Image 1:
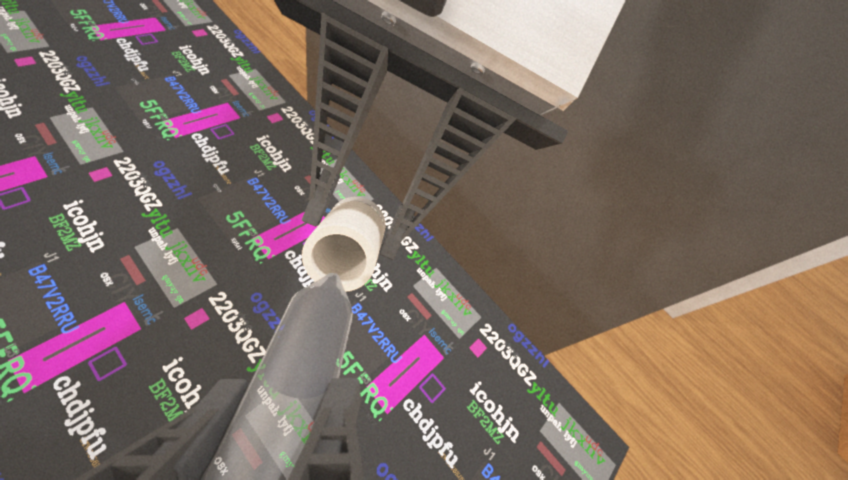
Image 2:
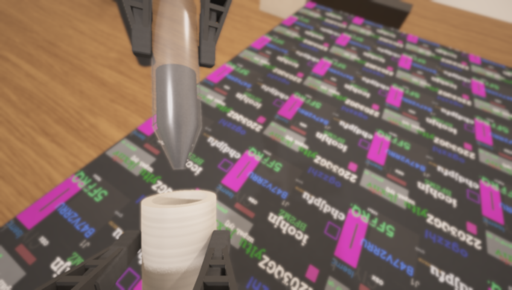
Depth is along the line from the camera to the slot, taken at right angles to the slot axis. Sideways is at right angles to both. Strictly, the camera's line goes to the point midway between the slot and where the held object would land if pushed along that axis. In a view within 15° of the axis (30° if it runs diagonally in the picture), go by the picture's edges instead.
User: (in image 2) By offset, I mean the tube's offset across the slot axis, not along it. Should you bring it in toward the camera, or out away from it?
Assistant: In toward the camera

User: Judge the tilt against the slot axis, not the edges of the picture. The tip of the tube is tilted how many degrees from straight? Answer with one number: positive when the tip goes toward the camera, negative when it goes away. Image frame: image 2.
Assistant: +8°
